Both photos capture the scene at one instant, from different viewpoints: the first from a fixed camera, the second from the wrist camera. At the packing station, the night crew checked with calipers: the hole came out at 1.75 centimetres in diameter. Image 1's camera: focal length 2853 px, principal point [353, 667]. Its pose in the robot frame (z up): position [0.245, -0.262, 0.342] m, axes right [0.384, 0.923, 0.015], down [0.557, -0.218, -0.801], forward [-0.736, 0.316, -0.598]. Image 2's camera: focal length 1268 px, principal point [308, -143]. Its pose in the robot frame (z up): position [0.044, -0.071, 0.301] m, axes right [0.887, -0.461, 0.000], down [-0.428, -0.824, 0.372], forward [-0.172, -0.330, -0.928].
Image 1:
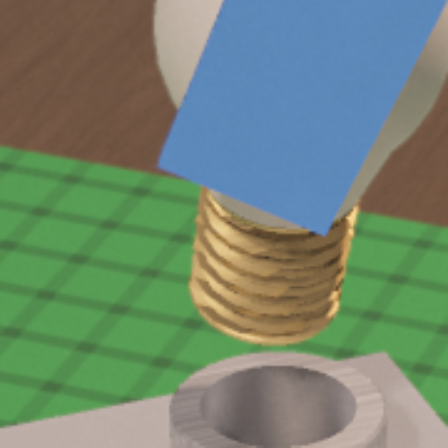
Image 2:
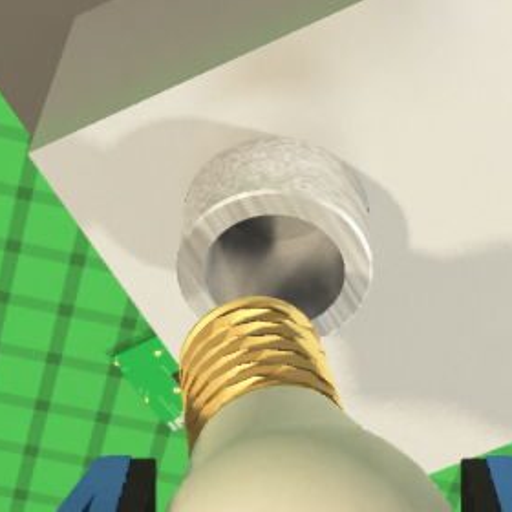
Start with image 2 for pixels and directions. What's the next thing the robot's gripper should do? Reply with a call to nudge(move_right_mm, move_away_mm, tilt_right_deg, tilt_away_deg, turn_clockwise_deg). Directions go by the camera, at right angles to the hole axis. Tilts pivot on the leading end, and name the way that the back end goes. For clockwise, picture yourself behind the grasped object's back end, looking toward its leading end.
nudge(2.5, -2.0, -11, 9, 0)
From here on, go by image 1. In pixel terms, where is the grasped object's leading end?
[263, 297]
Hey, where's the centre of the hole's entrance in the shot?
[278, 405]
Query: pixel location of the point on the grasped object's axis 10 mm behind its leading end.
[274, 226]
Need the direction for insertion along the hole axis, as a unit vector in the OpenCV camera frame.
[-0.02, 0.80, 0.60]
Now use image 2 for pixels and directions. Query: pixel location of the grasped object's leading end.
[249, 357]
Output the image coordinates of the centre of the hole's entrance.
[274, 272]
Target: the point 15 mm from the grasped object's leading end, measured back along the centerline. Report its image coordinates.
[270, 445]
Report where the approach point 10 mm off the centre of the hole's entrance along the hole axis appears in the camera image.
[272, 330]
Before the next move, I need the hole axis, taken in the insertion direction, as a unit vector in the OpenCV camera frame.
[0.00, -0.37, 0.93]
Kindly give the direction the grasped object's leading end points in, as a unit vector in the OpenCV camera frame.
[-0.19, -0.23, 0.95]
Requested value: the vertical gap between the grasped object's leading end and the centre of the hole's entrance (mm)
12.2
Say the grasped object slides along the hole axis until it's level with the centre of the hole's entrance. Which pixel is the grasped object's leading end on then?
[253, 284]
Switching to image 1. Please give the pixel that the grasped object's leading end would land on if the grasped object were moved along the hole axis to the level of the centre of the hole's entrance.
[264, 392]
